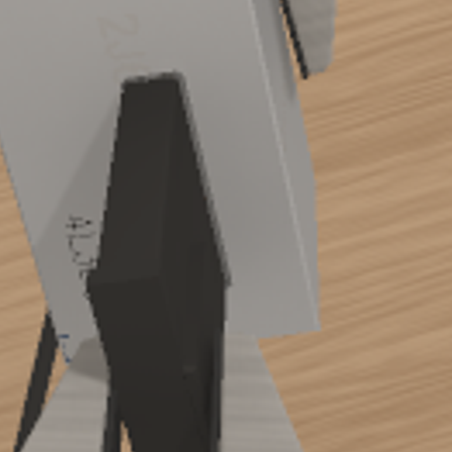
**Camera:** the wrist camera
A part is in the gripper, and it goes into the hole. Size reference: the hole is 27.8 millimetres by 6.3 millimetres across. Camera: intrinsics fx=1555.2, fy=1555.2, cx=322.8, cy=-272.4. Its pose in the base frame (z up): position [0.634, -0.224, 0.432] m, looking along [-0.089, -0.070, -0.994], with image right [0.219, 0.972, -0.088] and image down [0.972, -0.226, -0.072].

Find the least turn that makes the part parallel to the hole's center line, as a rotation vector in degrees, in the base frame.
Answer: [0, 0, 0]
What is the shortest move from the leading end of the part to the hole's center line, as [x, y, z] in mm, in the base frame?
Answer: [0.1, 0.2, -0.1]
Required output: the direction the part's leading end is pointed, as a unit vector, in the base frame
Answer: [-0.48, 0.00, -0.88]
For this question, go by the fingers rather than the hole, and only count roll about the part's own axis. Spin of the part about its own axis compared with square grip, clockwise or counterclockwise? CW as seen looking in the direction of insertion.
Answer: Counterclockwise
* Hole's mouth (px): (178, 187)
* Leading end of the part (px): (176, 188)
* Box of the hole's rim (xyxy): [119, 70, 233, 297]
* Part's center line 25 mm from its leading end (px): (159, 384)
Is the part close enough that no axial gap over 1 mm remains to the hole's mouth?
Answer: Yes
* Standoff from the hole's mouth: 0.2 mm
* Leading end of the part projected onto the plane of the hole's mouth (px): (176, 187)
